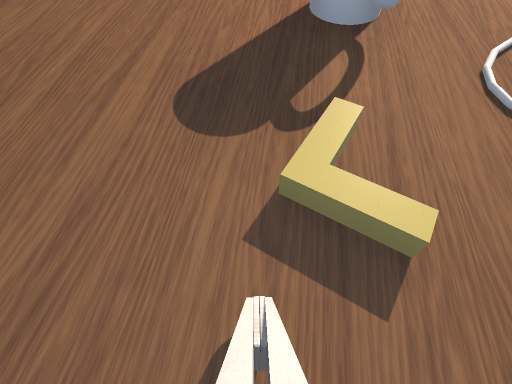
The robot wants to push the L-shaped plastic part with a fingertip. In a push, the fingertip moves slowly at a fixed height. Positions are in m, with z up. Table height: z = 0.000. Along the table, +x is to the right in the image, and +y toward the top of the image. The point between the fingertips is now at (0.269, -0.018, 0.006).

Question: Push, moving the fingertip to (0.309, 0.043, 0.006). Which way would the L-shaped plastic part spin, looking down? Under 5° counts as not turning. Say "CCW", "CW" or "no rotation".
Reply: no rotation
